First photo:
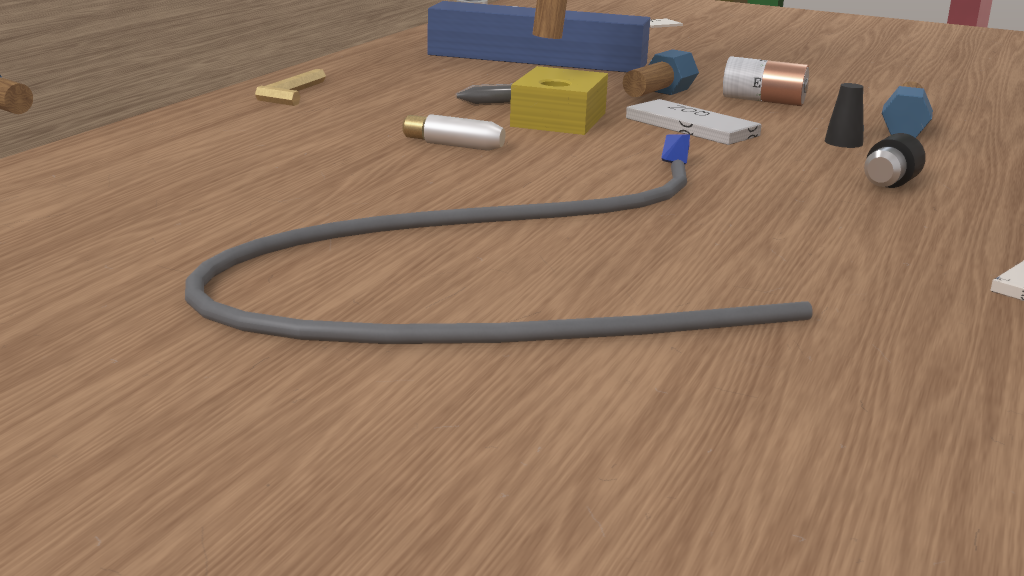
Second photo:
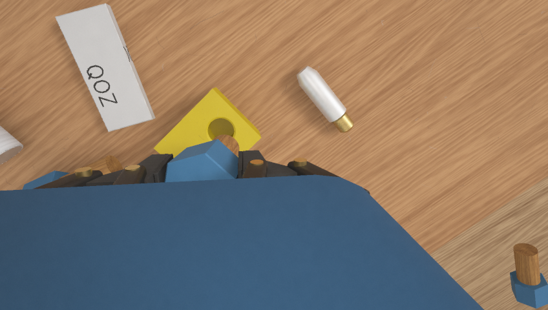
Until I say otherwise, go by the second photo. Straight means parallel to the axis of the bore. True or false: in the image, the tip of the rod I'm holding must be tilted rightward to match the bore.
False
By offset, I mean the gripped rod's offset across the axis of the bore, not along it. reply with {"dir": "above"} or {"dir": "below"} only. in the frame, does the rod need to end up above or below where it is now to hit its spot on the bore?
{"dir": "above"}
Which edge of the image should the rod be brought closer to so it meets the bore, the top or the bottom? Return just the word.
top
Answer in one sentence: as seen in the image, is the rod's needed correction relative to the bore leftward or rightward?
Its needed correction is leftward.
